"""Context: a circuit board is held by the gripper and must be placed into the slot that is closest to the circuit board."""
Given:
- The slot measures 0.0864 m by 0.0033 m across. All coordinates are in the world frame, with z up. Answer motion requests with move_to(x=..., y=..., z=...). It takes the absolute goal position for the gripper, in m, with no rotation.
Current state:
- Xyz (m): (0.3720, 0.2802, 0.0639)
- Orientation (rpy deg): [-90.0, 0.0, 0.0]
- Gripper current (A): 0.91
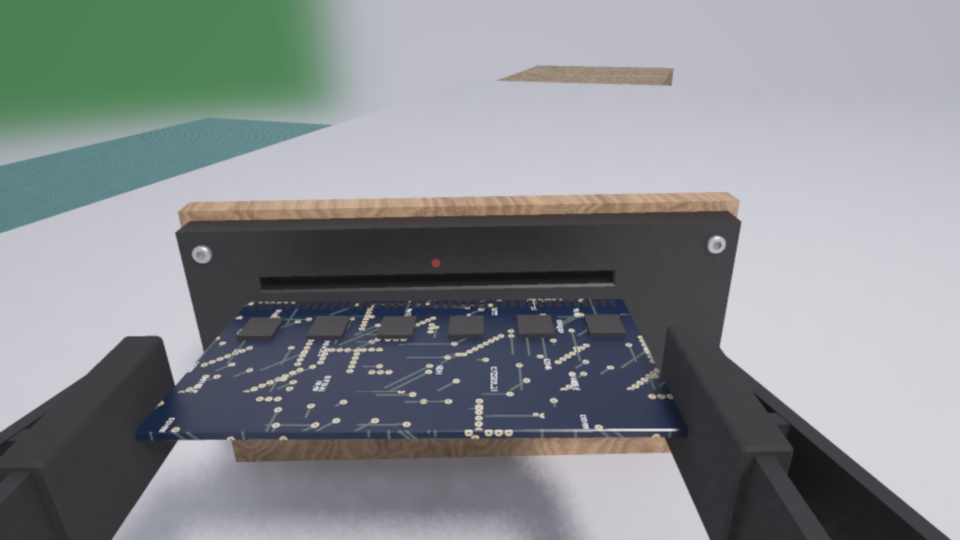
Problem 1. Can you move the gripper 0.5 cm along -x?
move_to(x=0.3670, y=0.2802, z=0.0639)
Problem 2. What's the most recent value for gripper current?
0.91 A
